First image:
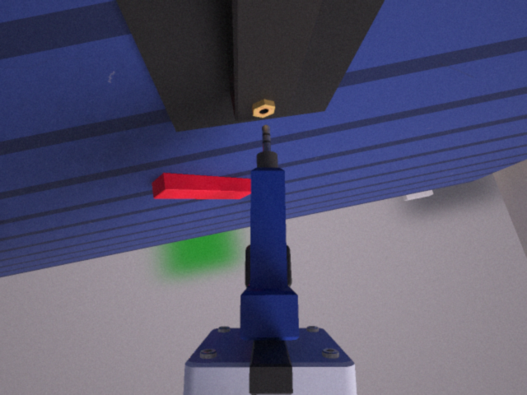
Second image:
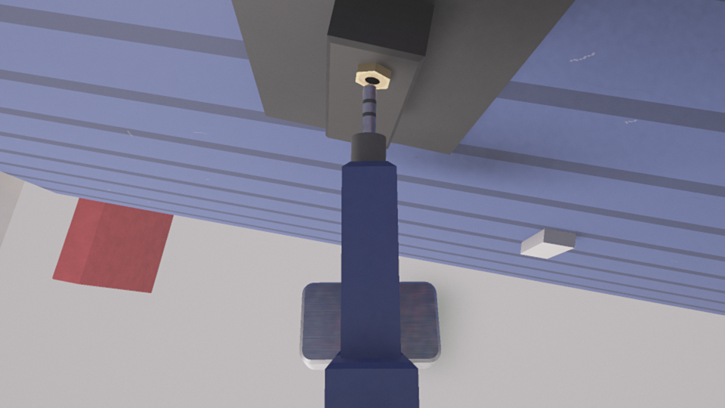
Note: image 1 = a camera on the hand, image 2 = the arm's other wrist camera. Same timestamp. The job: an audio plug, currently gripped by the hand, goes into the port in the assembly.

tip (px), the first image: [265, 126]
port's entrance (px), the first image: [264, 111]
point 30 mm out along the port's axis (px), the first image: [278, 178]
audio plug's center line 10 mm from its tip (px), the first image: [266, 147]
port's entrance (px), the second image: [372, 80]
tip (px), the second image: [369, 85]
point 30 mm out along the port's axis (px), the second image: [351, 185]
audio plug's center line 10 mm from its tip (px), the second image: [369, 122]
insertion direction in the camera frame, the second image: [0.19, -0.96, 0.22]
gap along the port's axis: 4 mm
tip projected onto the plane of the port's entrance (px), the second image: [372, 71]
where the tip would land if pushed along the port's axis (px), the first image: [263, 117]
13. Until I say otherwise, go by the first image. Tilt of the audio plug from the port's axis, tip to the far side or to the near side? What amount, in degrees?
far side, 5 degrees
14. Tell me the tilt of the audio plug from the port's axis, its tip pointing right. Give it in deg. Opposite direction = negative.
9
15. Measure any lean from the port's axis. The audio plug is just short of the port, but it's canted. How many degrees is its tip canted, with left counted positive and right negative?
-9°
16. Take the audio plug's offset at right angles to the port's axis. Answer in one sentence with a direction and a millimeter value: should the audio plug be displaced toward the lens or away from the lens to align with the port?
It should be displaced 5 mm toward the lens.
